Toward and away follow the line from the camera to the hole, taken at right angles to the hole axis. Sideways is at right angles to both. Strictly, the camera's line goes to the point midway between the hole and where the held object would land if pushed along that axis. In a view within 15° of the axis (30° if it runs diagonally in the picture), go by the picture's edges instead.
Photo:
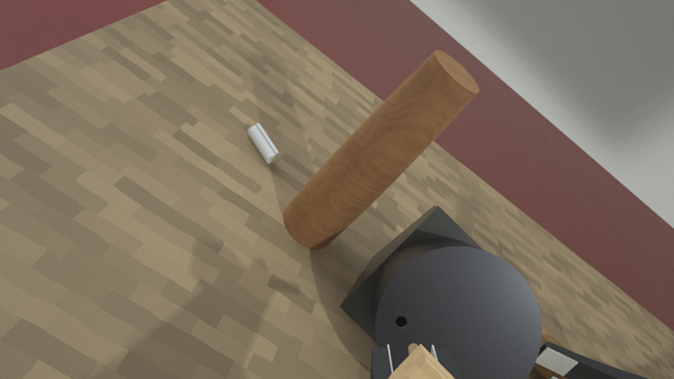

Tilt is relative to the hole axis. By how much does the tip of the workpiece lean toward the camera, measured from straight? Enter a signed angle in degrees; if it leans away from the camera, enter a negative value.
-10°
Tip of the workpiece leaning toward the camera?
No
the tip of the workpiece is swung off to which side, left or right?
right
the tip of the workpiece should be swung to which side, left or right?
left
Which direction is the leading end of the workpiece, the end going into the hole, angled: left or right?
right
